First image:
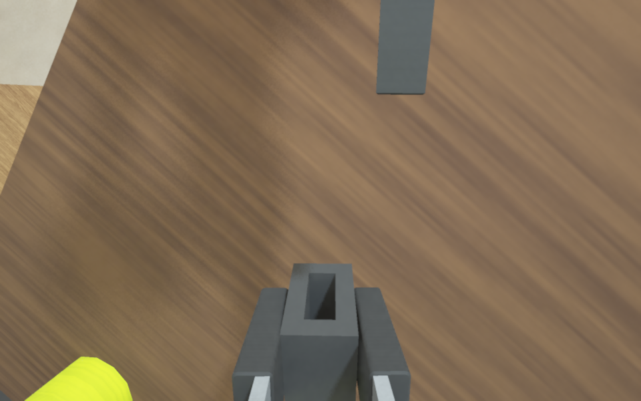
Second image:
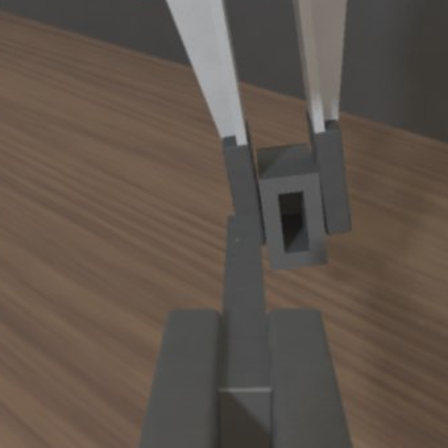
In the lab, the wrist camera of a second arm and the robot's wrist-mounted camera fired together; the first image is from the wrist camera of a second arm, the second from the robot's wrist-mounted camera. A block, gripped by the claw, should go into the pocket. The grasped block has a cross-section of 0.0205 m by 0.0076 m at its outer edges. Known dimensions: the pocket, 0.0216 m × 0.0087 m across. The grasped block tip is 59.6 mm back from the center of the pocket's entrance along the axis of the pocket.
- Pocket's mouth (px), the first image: (321, 294)
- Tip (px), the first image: (396, 89)
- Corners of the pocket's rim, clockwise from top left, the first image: (308, 273), (335, 273), (335, 320), (303, 319)
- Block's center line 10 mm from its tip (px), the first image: (401, 29)
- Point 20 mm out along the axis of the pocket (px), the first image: (320, 235)
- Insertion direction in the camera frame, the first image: [0.01, 0.92, 0.38]
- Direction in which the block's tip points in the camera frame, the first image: [0.01, 0.92, 0.38]
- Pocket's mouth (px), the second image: (293, 222)
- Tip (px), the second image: (243, 254)
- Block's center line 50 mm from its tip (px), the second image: (244, 368)
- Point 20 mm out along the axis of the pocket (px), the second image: (298, 245)
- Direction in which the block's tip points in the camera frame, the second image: [0.01, -0.26, 0.97]
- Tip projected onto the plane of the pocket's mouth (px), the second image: (243, 182)
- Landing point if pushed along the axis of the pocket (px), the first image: (379, 335)
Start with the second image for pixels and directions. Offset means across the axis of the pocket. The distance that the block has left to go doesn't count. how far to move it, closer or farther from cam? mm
farther, 16.1 mm
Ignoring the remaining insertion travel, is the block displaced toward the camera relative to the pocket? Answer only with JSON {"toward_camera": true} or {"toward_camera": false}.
{"toward_camera": true}
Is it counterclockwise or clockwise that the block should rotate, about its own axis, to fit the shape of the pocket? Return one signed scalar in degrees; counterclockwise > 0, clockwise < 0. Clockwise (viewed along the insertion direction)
7
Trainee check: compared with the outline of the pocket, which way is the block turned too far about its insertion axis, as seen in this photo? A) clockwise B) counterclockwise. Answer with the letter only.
A
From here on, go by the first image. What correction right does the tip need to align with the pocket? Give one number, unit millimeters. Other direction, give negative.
-16.2
